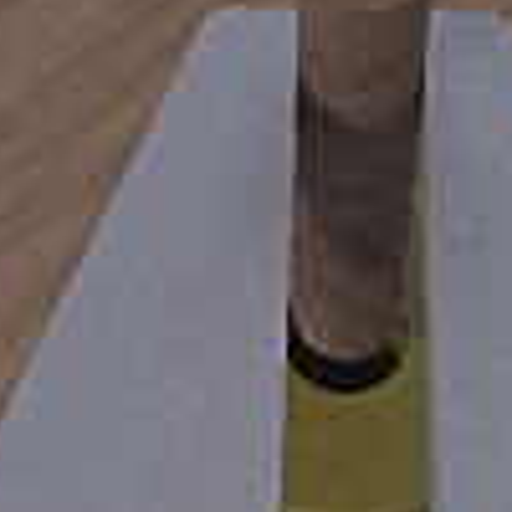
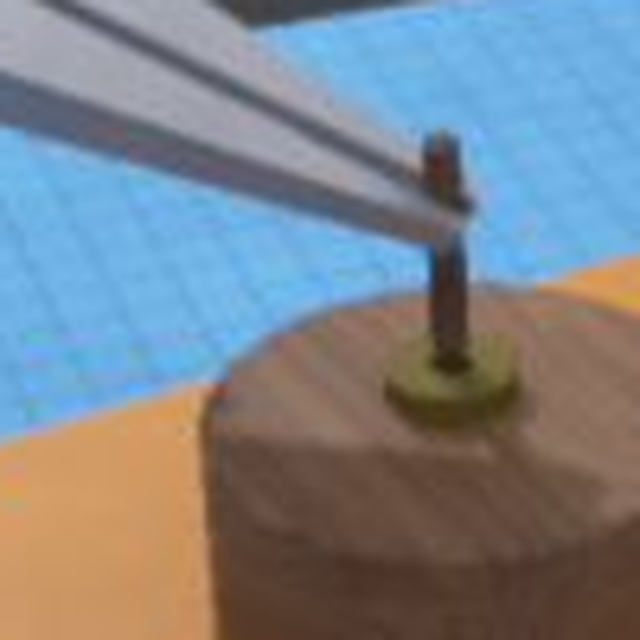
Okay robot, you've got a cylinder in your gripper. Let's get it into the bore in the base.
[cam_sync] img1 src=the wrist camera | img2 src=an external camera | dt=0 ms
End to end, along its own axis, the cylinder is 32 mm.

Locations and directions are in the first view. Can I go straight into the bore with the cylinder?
Yes. It's lined up and straight, so guide it straight in.
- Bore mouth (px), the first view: (345, 334)
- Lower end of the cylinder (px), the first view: (347, 309)
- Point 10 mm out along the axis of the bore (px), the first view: (351, 242)
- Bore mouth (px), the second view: (451, 363)
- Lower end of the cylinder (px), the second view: (449, 344)
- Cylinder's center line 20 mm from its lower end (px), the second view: (444, 217)
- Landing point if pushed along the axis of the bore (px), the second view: (450, 363)
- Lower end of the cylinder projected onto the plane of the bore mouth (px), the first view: (345, 335)
